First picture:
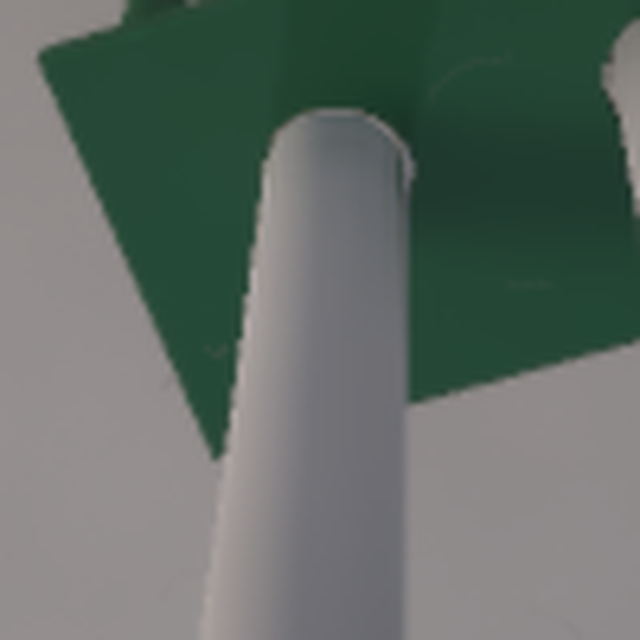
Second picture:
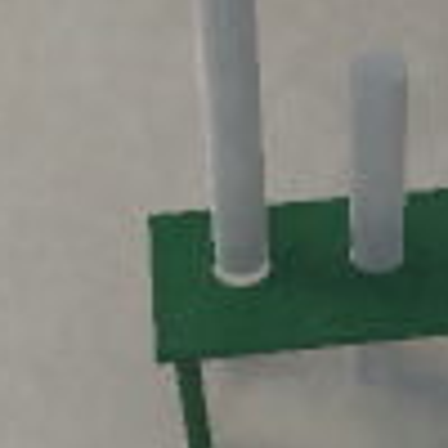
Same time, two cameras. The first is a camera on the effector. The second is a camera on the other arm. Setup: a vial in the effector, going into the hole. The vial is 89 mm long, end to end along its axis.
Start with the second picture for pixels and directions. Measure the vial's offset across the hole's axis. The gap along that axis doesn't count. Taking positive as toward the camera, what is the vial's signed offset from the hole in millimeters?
-1 mm

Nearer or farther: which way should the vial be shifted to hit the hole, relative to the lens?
Nearer

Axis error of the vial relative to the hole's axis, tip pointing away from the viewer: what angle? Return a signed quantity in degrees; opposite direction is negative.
-3.1

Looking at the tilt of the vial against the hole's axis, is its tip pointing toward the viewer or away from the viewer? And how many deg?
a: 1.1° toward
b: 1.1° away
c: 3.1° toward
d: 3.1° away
c
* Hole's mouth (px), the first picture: [336, 178]
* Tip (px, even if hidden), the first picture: [335, 169]
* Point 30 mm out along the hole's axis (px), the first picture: [323, 393]
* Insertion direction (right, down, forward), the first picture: [-0.01, -0.45, 0.89]
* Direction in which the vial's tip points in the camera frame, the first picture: [-0.01, -0.40, 0.92]
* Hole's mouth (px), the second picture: [241, 263]
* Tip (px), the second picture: [242, 258]
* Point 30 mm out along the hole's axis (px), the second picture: [230, 156]
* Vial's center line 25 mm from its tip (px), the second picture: [235, 165]
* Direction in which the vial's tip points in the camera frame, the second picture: [-0.03, 0.68, 0.74]
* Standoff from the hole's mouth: 0 mm
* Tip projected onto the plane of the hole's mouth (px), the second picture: [242, 260]
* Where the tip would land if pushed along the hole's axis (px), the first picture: [335, 167]
